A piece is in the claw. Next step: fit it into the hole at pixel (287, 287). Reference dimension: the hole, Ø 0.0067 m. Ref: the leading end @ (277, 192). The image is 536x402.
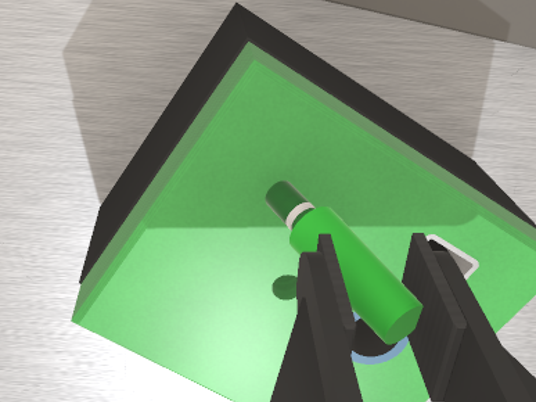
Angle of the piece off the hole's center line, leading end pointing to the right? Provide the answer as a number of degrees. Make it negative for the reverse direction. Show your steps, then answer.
Leading end at (277, 192)
30 mm back along its center line: (380, 299)
If it were straight, that would be at (300, 280)
The difference has a component of 77.6 px to the right
At about 6.25 px/mm, that's 77.6 / 6.25 = 12.4 mm
Its rear end leans asin(12.4 / 30) = 24° that way, so its leading end points to the left
Answer: -24
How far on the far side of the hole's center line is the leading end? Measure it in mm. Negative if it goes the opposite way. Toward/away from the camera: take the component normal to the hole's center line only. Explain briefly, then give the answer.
Leading end at (277, 192), hole at (287, 287)
Gap along the axis ≈ 2.9 mm
Pushed straight in, it lands at (275, 185)
Its miss has a component of 101.5 px nearer to the camera
Scale that way ≈ 4.07 px/mm
Offset = 101.5 / 4.07 = 24.9 mm
Answer: -24.9
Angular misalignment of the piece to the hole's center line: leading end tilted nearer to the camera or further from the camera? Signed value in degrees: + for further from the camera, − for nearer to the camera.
-23
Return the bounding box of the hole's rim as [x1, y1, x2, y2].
[271, 274, 302, 300]
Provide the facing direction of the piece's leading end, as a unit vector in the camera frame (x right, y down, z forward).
[-0.50, -0.56, 0.66]
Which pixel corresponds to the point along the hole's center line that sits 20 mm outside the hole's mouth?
(300, 350)
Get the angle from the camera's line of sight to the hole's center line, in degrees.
36°
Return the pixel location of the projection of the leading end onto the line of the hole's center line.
(288, 295)
